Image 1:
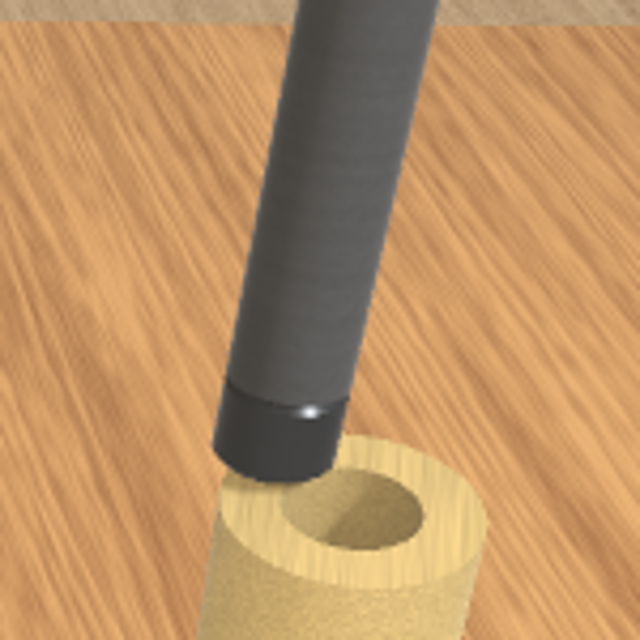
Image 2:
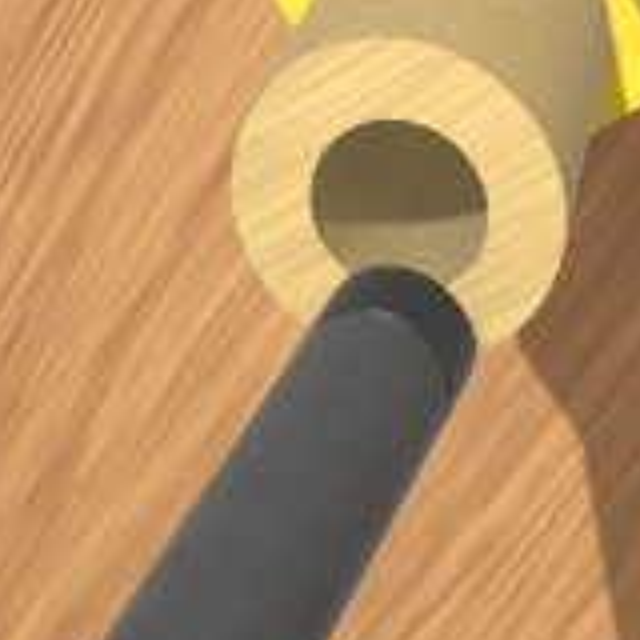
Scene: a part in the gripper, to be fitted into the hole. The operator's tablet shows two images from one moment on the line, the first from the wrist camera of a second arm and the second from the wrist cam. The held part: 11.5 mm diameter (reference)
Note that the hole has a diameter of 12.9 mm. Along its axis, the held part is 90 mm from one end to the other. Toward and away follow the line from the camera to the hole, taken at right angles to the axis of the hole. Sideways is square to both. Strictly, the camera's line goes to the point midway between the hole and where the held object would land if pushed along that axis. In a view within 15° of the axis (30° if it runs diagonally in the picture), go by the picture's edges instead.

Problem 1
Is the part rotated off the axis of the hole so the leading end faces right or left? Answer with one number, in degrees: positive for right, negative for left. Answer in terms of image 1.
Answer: -2

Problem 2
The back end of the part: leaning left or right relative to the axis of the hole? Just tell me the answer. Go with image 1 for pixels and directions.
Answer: Right

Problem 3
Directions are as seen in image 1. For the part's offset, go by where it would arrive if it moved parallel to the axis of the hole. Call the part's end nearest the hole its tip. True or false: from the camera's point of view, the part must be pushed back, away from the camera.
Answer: False

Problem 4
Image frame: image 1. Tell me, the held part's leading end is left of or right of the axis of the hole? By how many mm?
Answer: 7.9 mm left

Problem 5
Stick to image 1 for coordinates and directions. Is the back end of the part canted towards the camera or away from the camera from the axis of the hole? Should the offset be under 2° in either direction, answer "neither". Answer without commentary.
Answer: Away

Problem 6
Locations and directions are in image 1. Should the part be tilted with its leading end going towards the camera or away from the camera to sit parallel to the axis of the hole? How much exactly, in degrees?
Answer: 7° away
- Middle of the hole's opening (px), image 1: (351, 508)
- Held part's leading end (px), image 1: (271, 460)
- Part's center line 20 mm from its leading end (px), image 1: (311, 270)
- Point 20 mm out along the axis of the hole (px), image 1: (386, 328)
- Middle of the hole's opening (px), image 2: (399, 208)
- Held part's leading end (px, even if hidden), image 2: (403, 333)
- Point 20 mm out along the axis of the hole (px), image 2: (357, 322)
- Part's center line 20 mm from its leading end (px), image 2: (326, 462)
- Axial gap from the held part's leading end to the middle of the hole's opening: 0.8 mm
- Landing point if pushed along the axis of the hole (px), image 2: (405, 329)
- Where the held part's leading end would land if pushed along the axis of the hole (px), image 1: (270, 466)
